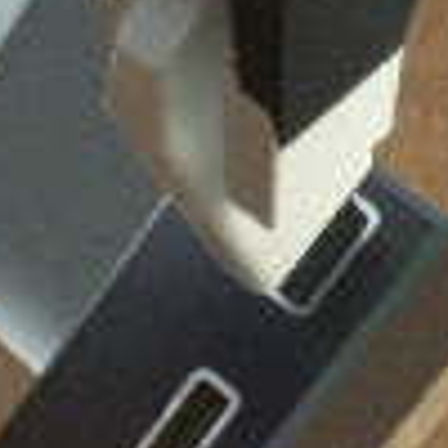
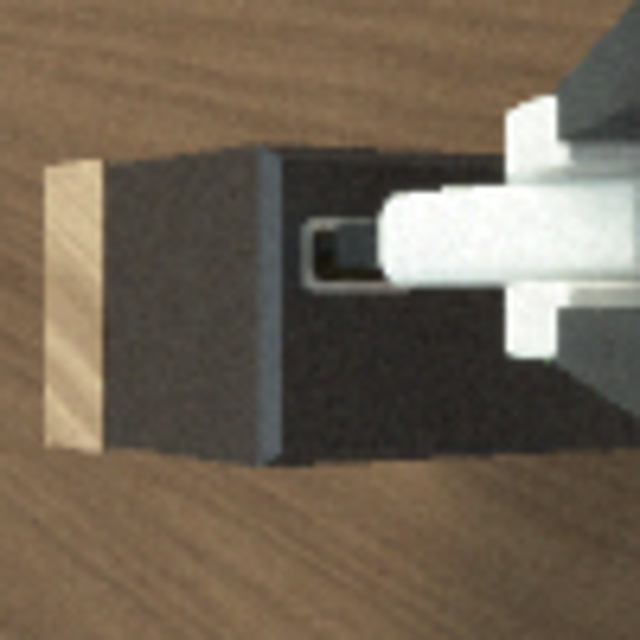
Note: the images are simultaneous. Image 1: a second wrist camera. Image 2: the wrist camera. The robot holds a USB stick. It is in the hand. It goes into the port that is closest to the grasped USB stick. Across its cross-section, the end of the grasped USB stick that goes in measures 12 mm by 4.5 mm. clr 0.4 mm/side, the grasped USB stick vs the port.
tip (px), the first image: (316, 254)
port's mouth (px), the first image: (320, 251)
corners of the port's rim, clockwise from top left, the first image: (338, 193), (371, 218), (302, 309), (270, 284)
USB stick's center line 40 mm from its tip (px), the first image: (217, 66)
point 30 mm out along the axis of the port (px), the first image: (245, 135)
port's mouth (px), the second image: (361, 254)
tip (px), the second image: (381, 245)
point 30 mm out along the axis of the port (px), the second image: (577, 245)
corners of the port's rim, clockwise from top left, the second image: (311, 228), (410, 230), (410, 280), (311, 280)
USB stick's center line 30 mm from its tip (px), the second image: (593, 233)
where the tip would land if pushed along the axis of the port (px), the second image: (367, 246)
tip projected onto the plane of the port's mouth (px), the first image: (321, 261)
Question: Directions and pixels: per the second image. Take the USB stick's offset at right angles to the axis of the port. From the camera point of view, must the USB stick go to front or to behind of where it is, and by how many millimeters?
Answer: To front, 0.8 mm
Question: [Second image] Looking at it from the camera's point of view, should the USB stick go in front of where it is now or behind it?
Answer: front
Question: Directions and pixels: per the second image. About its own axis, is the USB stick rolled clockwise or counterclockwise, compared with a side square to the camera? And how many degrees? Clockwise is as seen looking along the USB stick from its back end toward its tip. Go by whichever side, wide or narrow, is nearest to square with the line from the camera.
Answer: clockwise, 3°
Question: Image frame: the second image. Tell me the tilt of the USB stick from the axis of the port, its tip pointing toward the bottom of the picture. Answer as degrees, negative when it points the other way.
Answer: 0
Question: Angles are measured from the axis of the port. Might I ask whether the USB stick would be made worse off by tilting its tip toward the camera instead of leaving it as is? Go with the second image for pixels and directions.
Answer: No
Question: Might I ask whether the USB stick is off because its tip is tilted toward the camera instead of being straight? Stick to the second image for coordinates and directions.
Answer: No
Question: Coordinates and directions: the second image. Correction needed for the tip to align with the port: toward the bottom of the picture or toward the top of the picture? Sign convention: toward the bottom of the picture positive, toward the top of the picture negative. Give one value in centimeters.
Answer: 0.09
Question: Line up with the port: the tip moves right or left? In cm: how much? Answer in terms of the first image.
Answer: left, 0.02 cm
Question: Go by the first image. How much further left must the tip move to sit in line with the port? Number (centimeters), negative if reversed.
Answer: 0.02
